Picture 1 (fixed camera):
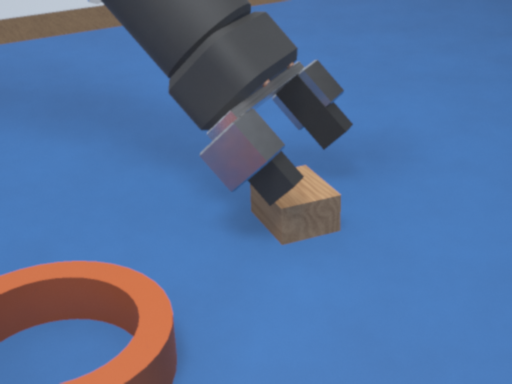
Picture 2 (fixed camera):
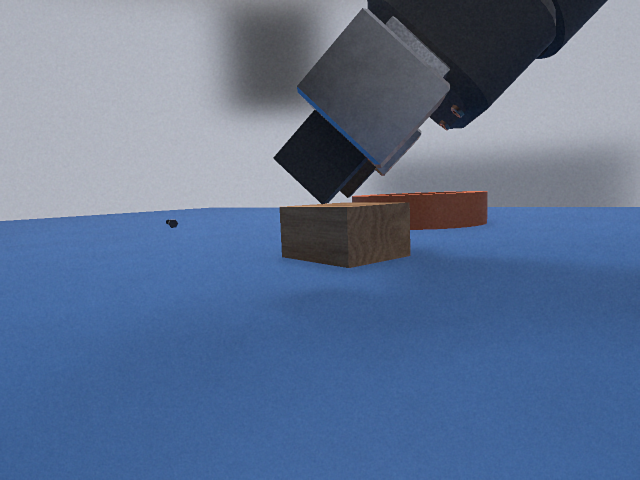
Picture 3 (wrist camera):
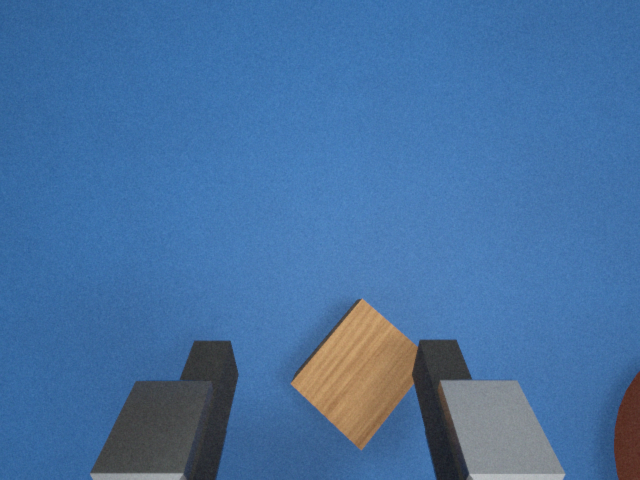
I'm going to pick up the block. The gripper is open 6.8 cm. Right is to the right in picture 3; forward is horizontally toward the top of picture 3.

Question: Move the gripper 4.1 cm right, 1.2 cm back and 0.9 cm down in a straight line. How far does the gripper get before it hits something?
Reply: About 2.2 cm
